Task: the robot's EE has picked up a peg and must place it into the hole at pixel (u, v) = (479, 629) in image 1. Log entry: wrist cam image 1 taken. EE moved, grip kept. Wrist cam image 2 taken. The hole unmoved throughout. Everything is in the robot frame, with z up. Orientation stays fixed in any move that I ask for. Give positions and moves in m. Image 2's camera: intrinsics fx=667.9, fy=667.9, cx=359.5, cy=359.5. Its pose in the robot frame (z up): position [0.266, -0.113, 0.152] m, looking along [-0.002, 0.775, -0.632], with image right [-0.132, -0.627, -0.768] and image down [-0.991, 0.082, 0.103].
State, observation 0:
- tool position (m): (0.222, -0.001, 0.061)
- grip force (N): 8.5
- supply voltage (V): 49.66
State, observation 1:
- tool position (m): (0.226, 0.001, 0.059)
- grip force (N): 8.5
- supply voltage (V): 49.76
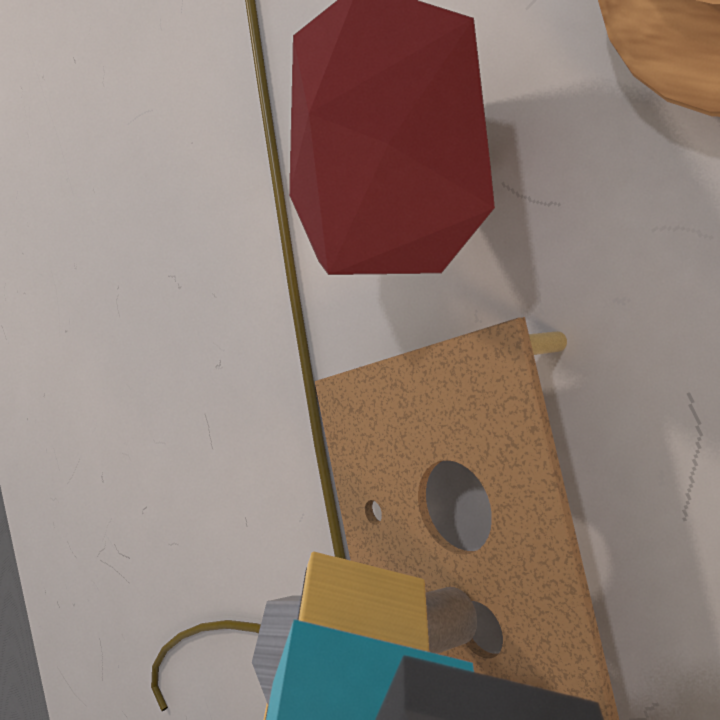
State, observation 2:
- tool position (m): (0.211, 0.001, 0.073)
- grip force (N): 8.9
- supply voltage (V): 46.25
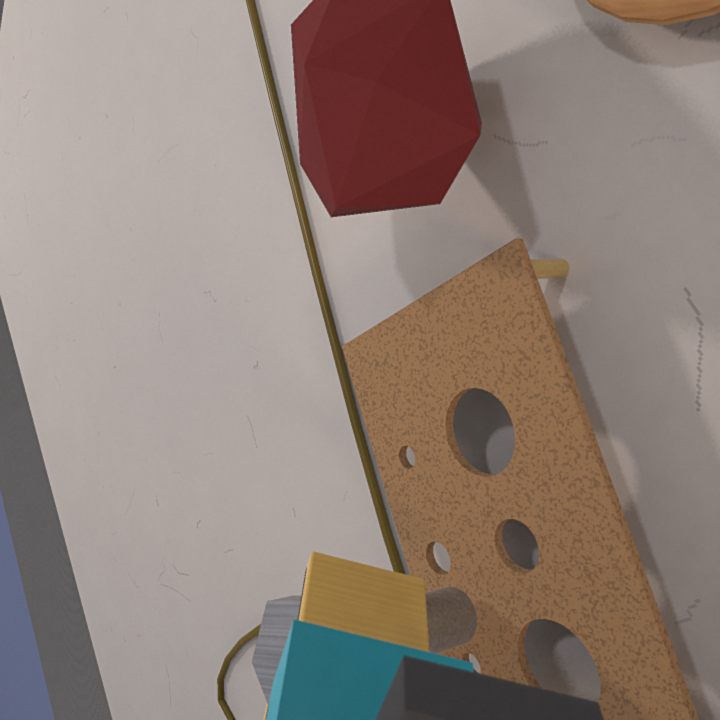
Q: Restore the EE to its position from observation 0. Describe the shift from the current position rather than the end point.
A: (0.011, -0.002, -0.012)
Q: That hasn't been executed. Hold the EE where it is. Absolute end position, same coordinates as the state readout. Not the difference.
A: (0.211, 0.001, 0.073)
